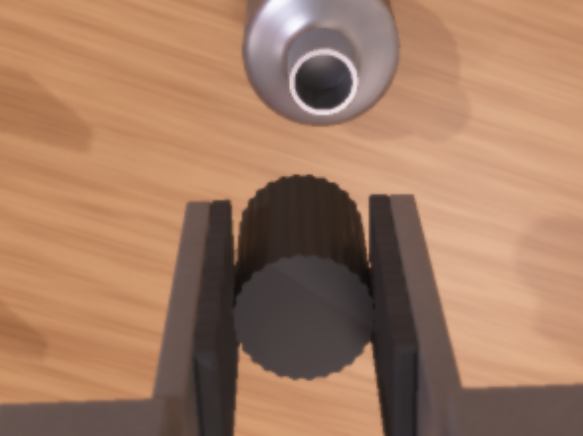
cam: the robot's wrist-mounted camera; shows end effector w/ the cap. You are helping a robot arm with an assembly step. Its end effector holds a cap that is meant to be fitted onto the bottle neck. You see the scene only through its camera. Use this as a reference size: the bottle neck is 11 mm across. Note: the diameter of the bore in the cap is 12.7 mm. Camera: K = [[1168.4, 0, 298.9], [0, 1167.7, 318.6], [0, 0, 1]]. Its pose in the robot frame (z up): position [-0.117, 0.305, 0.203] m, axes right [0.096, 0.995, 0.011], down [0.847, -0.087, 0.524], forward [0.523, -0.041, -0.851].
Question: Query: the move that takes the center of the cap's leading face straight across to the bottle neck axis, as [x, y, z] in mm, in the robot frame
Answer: [-6.5, 4.5, 0.0]

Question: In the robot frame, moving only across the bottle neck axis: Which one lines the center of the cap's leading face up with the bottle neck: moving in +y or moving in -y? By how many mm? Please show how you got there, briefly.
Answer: Move right ≈ 4.3 mm, along [0.04, 1.00, 0.00]
Move away from the camera ≈ -6.7 mm, along [1.00, -0.04, 0.00]
y: 4.3 × 1.0 + -6.7 × -0.04 = 4.6 mm
Final answer: 4.6 mm +y

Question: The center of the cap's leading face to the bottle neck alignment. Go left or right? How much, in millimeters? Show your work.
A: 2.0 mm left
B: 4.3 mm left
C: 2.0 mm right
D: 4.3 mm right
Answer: Leading end at (301, 231), bottle neck at (323, 82)
Gap along the axis ≈ 36.5 mm
Pushed straight on, it lands at (298, 124)
Its miss has a component of 27.5 px left
Scale that way ≈ 6.44 px/mm
Offset = 27.5 / 6.44 = 4.3 mm
Final answer: D

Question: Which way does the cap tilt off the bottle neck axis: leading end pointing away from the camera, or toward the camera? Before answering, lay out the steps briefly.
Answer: Leading end at (301, 231)
20 mm back along its center line: (303, 304)
If it were straight, that would be at (303, 311)
The difference has a component of 6.6 px toward the camera
At about 7.41 px/mm, that's 6.6 / 7.41 = 0.9 mm
Its back end leans asin(0.9 / 20) = 3° that way, so its leading end points away from the camera
Final answer: Away

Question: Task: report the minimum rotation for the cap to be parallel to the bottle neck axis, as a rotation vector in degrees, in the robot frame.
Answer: [0, 3, 0]

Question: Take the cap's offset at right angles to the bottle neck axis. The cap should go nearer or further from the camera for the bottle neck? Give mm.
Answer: Nearer, 6.7 mm.

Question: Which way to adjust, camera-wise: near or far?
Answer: Near.

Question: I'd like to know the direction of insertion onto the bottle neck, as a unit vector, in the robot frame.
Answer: [0.00, 0.00, -1.00]
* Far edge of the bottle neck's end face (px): (325, 116)
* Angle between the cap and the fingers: 0°
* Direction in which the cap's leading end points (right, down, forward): [-0.01, -0.49, 0.87]
